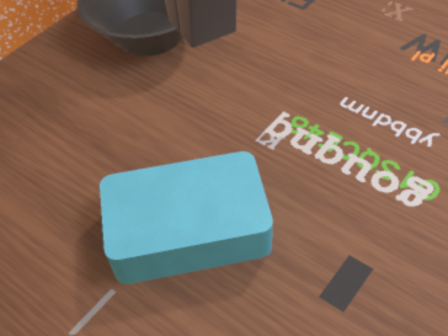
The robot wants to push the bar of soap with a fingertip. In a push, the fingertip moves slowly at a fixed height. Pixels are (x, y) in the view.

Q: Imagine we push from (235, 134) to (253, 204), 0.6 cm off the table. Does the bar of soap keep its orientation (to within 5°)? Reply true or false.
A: false
